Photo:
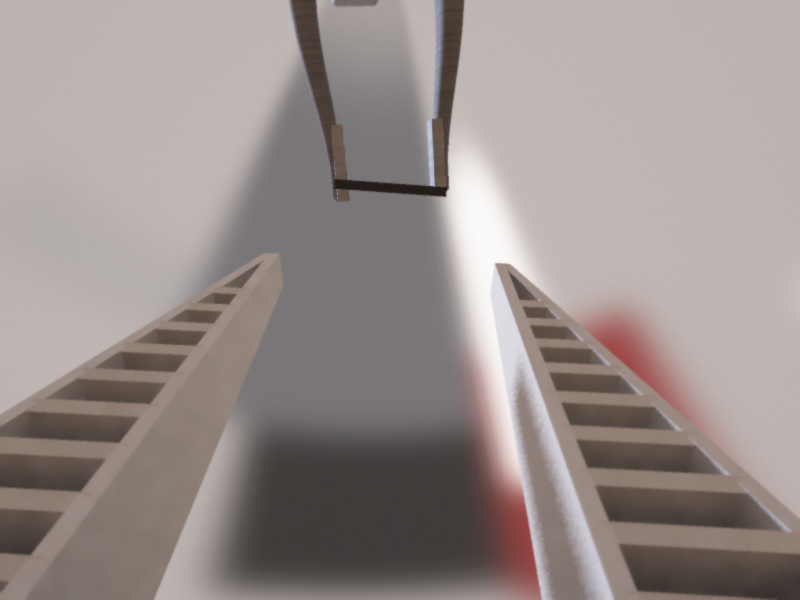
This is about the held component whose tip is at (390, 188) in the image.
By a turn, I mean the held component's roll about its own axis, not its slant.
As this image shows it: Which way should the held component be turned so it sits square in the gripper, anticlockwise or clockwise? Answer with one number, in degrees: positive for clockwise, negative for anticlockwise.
-8
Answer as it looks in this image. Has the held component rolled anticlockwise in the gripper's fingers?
no
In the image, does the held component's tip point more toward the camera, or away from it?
toward
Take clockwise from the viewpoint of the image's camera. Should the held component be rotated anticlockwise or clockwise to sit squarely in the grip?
anticlockwise
